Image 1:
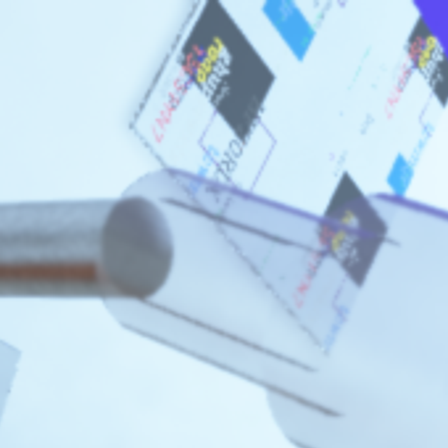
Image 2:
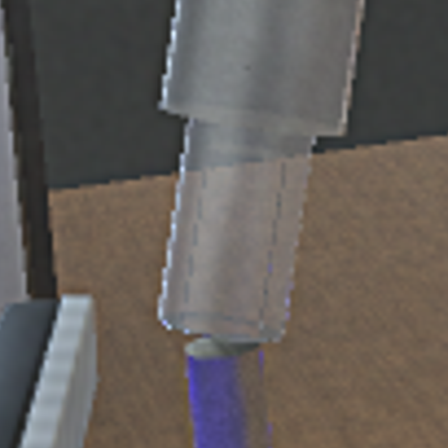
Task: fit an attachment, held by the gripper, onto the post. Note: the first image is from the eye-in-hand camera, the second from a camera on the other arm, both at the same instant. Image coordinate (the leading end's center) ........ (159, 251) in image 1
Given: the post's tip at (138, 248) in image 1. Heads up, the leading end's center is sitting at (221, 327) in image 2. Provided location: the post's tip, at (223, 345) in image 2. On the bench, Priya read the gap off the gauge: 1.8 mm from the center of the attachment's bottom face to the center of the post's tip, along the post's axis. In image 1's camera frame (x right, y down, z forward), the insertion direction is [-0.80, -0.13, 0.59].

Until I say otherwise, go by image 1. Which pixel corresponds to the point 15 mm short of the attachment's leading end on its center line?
(291, 302)

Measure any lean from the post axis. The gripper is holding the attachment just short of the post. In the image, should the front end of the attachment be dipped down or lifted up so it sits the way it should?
down

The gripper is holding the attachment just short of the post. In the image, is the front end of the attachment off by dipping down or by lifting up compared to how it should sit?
up

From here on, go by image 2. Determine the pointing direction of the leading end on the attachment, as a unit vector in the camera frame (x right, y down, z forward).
[-0.15, 0.99, -0.05]

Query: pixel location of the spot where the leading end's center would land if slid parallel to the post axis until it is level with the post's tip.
(222, 343)

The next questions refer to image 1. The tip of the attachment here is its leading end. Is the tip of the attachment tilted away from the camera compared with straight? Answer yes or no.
yes

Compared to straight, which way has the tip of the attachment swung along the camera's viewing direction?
Away from the camera

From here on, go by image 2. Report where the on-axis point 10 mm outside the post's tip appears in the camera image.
(214, 252)

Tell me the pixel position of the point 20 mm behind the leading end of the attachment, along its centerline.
(249, 139)

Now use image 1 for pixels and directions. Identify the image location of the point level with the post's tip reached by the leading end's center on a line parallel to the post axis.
(143, 252)

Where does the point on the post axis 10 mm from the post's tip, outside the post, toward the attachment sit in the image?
(230, 246)

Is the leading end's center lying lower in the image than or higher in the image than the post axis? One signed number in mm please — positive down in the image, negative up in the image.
0.3
